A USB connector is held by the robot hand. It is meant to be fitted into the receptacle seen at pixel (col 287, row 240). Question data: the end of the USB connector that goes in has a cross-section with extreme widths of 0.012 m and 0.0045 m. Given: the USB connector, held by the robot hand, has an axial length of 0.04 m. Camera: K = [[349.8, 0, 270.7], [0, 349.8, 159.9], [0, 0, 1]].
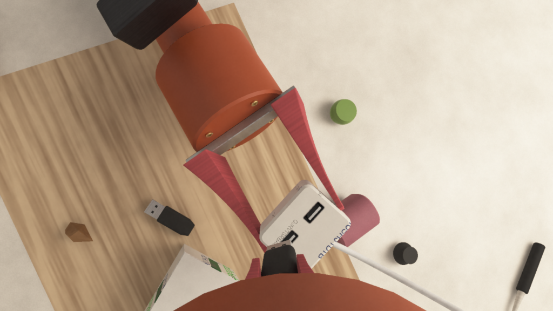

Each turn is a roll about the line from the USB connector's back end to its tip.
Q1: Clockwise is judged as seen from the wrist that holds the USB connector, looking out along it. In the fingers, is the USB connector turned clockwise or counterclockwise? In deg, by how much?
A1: Counterclockwise, 11.6°

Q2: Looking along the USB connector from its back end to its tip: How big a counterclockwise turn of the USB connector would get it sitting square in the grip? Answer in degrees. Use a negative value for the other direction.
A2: -11.6
